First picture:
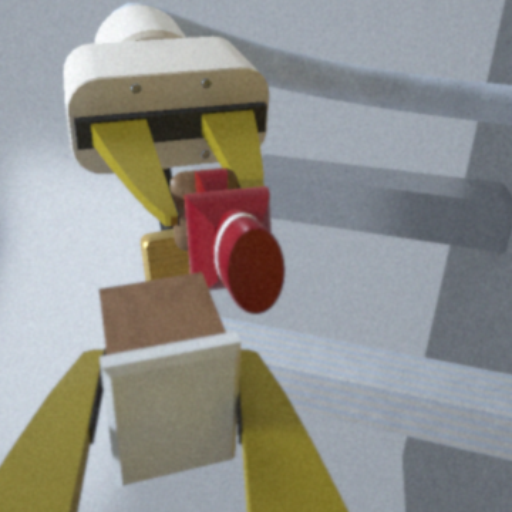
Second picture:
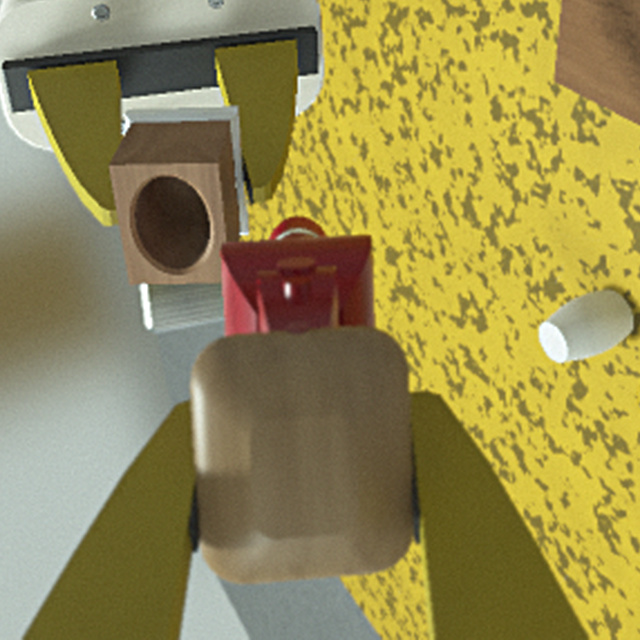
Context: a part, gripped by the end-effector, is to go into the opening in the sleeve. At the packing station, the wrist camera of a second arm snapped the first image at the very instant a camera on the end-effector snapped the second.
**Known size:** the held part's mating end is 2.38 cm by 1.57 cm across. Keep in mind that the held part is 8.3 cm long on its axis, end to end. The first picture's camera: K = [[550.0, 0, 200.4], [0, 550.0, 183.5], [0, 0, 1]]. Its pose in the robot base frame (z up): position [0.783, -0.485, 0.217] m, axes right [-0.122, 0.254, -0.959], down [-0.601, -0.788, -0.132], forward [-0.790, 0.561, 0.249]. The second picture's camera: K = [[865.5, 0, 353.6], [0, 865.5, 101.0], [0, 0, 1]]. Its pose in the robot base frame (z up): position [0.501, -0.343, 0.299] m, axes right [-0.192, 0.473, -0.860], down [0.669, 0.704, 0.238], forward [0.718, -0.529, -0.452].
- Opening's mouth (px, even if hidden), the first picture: [154, 332]
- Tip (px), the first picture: [256, 271]
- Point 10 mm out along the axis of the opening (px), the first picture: [147, 304]
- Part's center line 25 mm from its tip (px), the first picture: [235, 245]
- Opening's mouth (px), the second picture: [172, 226]
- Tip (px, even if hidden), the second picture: [299, 269]
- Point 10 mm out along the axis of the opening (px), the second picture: [162, 253]
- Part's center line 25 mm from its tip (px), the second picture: [300, 309]
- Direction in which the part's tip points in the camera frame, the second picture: [-0.07, -0.10, 0.99]
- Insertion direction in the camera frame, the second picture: [0.00, -0.44, 0.90]
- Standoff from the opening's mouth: 8.5 mm
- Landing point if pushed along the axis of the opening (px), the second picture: [301, 245]
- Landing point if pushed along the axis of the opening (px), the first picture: [268, 293]
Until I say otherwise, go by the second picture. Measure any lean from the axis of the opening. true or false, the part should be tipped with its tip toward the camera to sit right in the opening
true
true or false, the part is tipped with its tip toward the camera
false
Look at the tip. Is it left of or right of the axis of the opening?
Right
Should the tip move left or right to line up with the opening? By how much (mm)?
28.6 mm left
